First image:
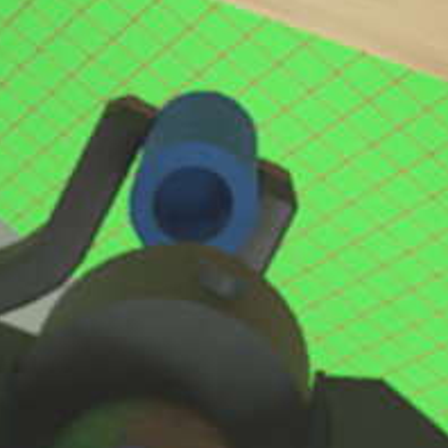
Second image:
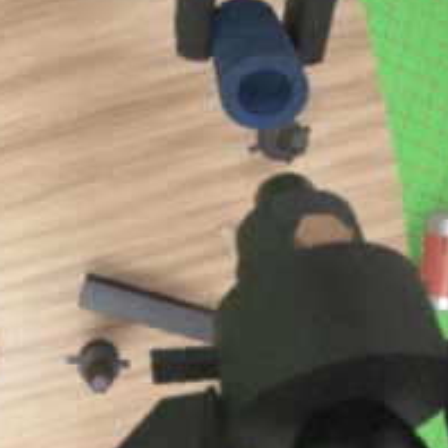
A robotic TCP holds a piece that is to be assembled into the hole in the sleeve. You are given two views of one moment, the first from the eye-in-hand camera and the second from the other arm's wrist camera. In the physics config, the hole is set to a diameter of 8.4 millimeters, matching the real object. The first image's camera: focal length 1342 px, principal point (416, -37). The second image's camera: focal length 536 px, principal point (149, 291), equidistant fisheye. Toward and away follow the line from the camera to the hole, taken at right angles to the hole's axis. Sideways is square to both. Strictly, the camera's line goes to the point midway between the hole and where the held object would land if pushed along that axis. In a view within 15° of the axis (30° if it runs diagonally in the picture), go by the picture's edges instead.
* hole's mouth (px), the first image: (192, 205)
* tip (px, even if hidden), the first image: (193, 291)
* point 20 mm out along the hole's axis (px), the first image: (181, 276)
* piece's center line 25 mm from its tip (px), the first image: (159, 426)
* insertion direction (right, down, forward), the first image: [-0.11, -0.14, 0.98]
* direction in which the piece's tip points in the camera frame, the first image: [-0.07, -0.13, 0.99]
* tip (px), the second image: (284, 195)
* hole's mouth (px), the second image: (265, 93)
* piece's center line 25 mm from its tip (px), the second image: (337, 388)
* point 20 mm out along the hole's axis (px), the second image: (290, 180)
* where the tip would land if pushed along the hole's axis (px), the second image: (256, 94)
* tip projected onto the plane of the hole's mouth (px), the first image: (204, 208)
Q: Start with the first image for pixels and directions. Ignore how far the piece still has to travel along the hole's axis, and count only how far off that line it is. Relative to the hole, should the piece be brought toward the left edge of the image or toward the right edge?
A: It should be brought toward the left edge.
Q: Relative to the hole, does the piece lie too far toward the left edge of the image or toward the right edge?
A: It lies too far toward the right edge.
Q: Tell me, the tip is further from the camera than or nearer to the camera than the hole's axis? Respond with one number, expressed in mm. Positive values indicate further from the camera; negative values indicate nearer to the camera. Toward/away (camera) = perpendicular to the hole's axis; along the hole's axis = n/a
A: 0.2
